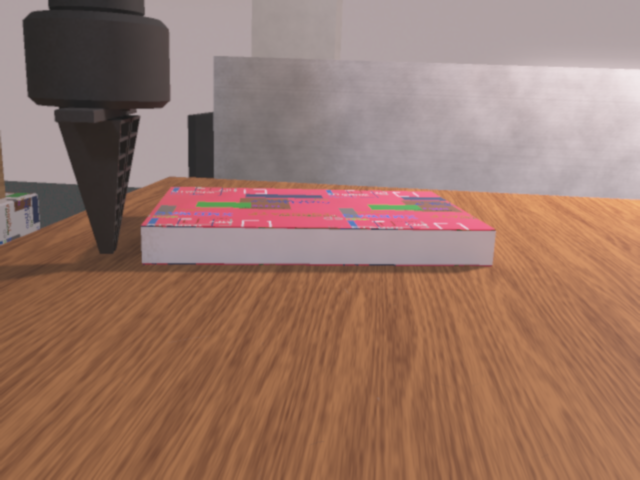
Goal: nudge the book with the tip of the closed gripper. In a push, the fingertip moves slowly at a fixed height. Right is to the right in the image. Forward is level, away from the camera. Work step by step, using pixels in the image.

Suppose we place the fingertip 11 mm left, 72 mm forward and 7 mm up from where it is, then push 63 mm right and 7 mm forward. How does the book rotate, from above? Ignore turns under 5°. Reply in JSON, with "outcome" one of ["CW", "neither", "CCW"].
Center of mass: (312, 221)
Path: (125, 215) to (217, 217)
Looking along the push, its line passes 2 mm left of the center of mass.
That leaves almost no lever to turn it.
Answer: {"outcome": "neither"}
